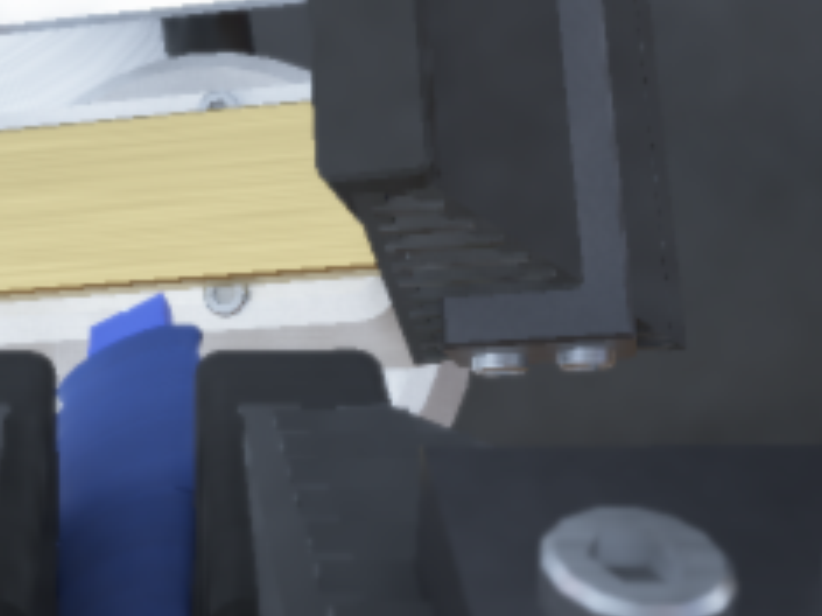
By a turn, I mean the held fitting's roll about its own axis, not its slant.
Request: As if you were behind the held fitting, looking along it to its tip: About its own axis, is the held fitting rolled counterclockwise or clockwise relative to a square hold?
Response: Counterclockwise
